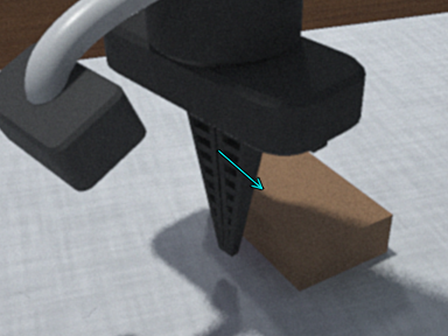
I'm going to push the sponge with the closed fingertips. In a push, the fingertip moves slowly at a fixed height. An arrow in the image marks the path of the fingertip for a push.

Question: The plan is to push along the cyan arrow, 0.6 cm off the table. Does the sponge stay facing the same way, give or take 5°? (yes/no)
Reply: yes
